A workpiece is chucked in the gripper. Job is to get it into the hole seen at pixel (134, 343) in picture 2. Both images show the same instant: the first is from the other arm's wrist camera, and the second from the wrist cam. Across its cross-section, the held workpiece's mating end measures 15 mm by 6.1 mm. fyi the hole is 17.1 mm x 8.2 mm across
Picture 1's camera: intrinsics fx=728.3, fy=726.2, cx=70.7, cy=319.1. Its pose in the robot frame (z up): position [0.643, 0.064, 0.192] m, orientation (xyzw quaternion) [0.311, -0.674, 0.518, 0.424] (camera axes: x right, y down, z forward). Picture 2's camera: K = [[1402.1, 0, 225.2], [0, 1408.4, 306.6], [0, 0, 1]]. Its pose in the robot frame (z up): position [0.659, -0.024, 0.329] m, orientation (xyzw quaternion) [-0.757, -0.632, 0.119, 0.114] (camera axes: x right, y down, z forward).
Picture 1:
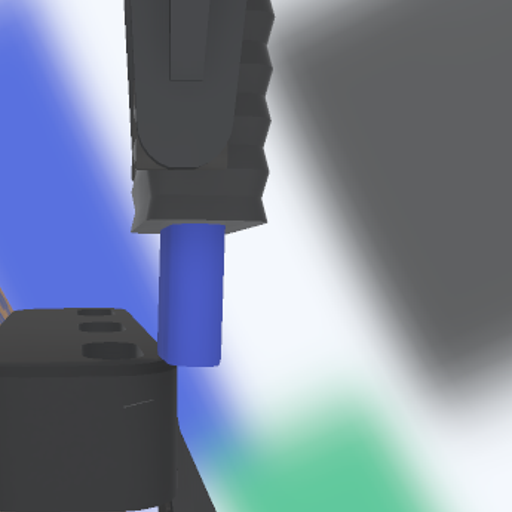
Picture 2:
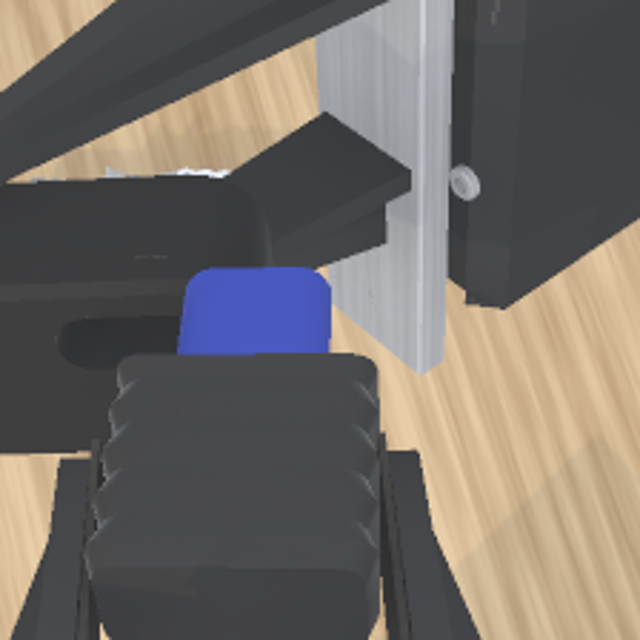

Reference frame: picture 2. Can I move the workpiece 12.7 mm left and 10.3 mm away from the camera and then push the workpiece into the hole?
No. Swing the workpiece's rear end 2° right, pivoting on its tip. Then make that move, and push it straight in.
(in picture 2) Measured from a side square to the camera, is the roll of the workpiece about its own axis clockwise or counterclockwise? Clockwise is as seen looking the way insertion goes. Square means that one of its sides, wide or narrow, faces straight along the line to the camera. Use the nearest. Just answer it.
counterclockwise
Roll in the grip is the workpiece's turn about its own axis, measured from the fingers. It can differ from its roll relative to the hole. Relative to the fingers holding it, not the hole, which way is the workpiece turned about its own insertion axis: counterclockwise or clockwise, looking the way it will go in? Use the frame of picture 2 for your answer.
Counterclockwise
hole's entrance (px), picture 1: (111, 350)
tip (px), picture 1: (187, 359)
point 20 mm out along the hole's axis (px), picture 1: (109, 203)
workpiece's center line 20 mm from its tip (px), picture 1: (192, 189)
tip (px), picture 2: (258, 288)
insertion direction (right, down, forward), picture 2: [0.03, -0.72, 0.70]
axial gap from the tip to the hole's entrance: 0.7 mm
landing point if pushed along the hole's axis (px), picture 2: (259, 283)
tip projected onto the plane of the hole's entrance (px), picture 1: (187, 365)
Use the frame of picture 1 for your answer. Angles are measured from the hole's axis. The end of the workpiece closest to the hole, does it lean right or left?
It leans left.
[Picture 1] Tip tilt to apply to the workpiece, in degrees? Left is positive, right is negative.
-2°
